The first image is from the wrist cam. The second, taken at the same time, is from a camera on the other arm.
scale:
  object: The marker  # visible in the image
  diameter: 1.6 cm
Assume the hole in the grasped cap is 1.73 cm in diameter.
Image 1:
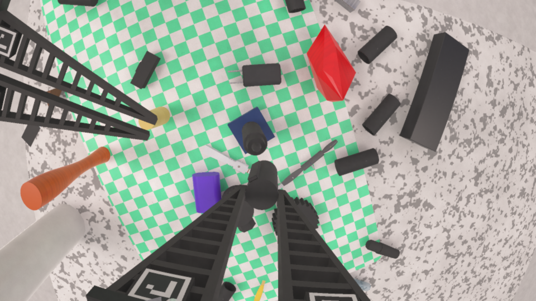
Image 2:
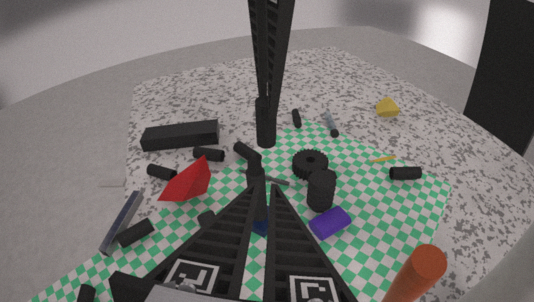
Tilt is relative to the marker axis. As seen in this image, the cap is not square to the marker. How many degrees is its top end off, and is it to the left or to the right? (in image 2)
2 degrees, to the right
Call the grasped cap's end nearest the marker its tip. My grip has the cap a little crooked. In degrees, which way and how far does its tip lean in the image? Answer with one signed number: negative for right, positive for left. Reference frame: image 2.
2°
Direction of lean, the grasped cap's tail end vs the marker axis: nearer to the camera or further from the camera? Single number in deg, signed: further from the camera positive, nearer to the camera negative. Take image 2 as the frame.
-7
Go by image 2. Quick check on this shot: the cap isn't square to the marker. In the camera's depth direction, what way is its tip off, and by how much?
Away from the camera, 7°
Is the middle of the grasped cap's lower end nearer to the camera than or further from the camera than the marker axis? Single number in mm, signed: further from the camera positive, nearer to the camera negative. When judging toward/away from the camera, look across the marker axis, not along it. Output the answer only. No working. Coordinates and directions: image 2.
12
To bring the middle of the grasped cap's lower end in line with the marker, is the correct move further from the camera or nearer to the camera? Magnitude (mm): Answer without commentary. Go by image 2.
nearer, 12 mm
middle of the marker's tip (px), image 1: (257, 149)
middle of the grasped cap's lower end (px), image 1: (264, 172)
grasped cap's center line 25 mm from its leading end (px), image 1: (263, 182)
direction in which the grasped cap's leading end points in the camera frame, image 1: [0.03, -0.19, 0.98]
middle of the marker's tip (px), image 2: (253, 154)
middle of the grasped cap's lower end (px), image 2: (266, 142)
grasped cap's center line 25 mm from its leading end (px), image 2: (266, 123)
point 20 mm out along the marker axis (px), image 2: (252, 138)
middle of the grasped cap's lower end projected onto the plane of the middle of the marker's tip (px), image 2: (266, 146)
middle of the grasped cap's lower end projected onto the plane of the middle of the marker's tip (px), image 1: (263, 170)
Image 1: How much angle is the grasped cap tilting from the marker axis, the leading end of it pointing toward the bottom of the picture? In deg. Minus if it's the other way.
1
